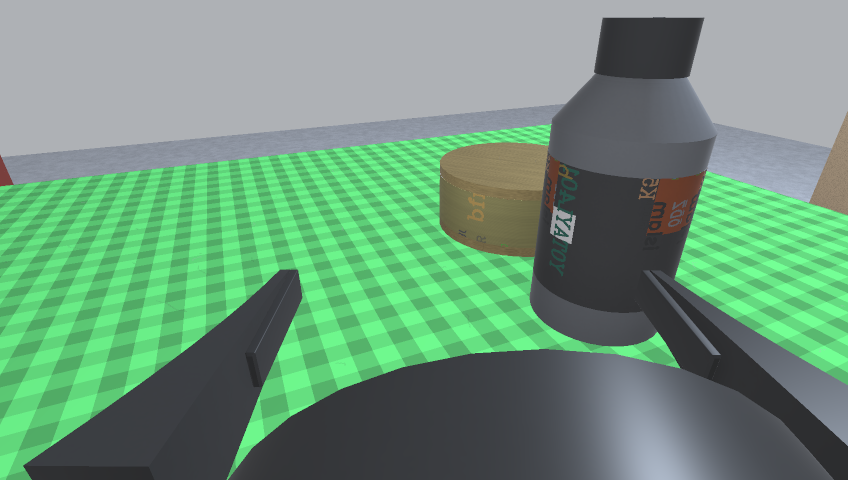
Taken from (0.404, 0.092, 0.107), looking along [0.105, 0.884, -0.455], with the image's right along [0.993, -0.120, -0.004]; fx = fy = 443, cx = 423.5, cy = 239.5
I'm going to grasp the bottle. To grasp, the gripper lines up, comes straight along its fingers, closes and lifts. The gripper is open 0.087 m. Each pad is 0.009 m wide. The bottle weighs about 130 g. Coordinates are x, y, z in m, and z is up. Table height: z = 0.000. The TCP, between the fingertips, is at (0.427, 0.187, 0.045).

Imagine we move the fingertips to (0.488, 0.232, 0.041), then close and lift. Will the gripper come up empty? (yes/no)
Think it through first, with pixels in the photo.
Open fingertips: (488, 214) and (727, 214)
Their height above the table: 0.041 m
Way in: clear.
The fingers overlap it by 0.024 m from their tips.
Width at the pads: 0.049 m
Once gripped, the pads press on it about 5° from head-on.
Weight: about 130 g
Center of mass: (613, 204)
The pads can hold that.
Answer: no
